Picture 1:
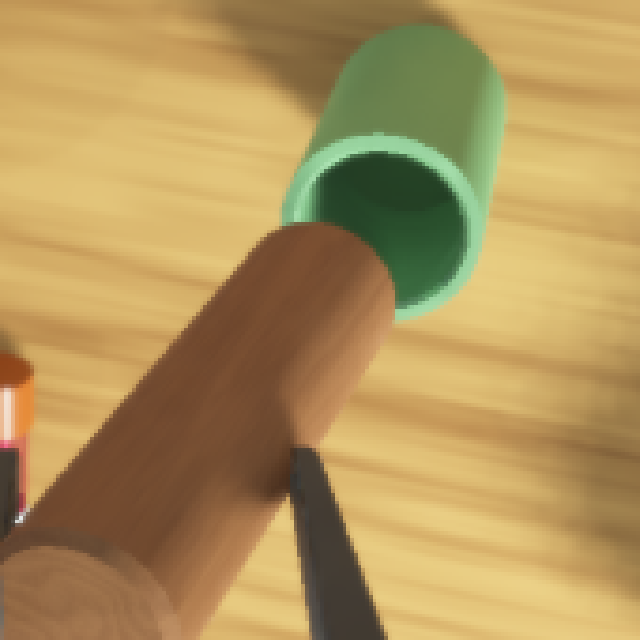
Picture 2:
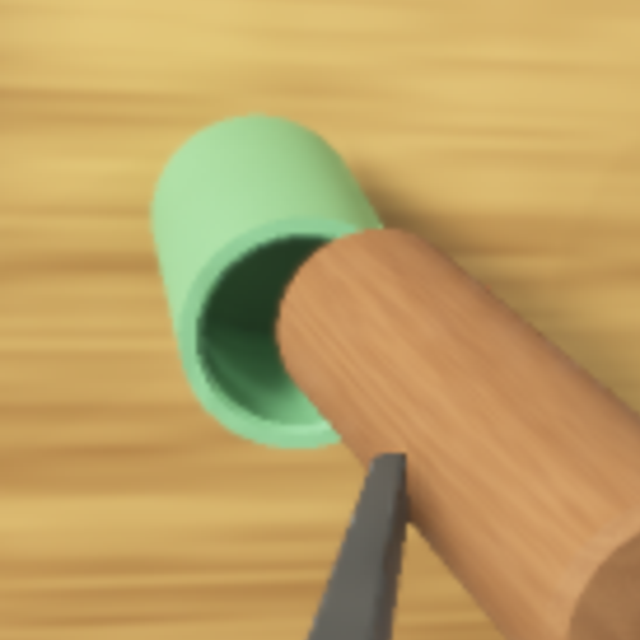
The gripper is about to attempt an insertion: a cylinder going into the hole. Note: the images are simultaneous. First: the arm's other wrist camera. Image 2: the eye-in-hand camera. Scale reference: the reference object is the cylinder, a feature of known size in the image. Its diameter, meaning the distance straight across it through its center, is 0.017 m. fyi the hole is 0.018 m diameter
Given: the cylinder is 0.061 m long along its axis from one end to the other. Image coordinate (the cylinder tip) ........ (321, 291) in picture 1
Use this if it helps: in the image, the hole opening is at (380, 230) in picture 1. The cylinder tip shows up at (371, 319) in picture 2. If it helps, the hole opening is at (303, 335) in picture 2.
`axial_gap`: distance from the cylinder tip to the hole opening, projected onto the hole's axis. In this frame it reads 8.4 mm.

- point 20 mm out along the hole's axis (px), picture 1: (353, 313)
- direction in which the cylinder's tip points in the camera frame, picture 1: [0.37, -0.48, 0.80]
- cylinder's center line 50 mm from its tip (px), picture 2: (603, 552)
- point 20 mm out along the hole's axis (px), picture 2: (335, 416)
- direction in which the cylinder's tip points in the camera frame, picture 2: [-0.41, -0.34, 0.85]
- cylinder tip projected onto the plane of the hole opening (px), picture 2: (356, 289)
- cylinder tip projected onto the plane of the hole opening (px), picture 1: (333, 258)
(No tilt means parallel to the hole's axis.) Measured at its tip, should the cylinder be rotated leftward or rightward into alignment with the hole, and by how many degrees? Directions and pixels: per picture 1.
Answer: Leftward, 8°
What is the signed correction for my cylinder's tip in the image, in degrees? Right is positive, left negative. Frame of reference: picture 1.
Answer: -8°
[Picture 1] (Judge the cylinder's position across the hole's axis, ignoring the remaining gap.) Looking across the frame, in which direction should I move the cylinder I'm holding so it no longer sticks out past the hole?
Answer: To the right.
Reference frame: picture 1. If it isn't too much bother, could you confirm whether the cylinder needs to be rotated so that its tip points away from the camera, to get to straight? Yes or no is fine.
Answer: Yes
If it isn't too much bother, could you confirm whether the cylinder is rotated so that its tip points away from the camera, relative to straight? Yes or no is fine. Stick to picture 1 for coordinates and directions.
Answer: No
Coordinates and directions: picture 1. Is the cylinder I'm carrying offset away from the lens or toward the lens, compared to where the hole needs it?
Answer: It's offset away from the lens.
